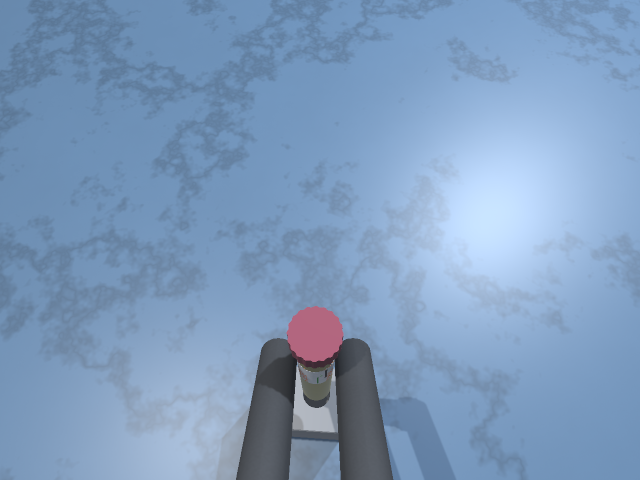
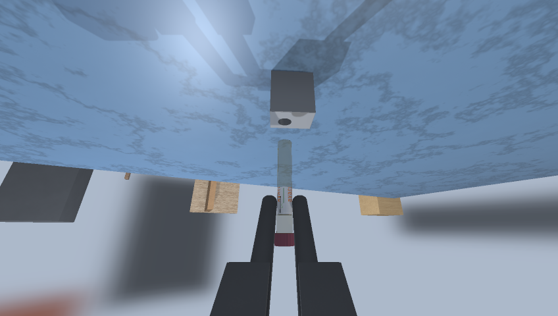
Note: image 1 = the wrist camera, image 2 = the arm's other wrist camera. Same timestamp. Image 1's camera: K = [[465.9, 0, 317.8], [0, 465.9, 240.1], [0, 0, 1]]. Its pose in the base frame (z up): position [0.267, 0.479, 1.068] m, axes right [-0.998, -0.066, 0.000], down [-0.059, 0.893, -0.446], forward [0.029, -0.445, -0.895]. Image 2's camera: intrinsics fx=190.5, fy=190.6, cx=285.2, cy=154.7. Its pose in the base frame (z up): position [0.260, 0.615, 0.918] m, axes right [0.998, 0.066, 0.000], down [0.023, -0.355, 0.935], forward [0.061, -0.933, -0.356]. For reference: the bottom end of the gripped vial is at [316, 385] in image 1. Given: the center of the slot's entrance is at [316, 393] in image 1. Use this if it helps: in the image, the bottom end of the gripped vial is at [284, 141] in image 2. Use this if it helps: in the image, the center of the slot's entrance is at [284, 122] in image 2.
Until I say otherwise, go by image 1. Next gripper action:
It's lined up and straight, so guide it straight in.
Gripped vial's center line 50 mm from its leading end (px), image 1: [315, 364]
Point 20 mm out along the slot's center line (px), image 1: [316, 387]
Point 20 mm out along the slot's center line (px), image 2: [284, 139]
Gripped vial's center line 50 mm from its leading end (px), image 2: [284, 192]
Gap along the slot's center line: 2.27 cm
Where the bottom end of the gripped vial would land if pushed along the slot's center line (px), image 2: [284, 122]
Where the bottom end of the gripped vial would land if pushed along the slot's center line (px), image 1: [316, 393]
